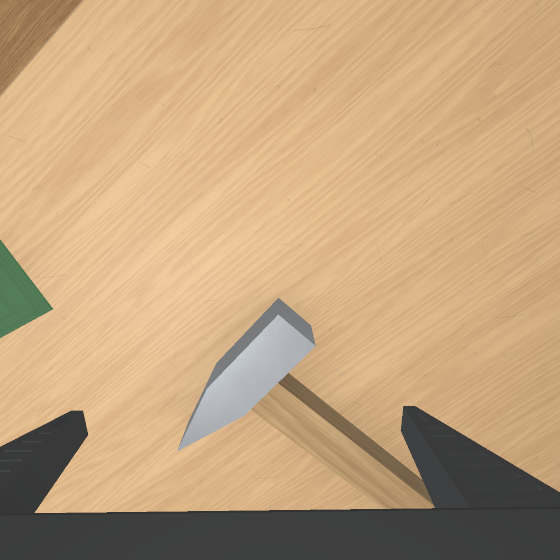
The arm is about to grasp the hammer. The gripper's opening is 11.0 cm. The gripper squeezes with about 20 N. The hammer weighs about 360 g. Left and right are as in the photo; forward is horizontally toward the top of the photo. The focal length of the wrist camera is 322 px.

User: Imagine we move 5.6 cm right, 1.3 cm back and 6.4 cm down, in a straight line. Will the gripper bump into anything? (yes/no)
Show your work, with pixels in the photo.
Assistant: Path of the gripper's tip: (243, 420) to (359, 360)
Height above the table: 6.8 cm to 0.5 cm
After 6.1 cm, a finger hits the hammer at (217, 384).
Answer: yes

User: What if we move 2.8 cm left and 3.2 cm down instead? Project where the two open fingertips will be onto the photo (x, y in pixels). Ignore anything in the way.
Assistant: (64, 372) and (311, 368)

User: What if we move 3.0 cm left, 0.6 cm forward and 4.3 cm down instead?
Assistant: (72, 348) and (306, 345)
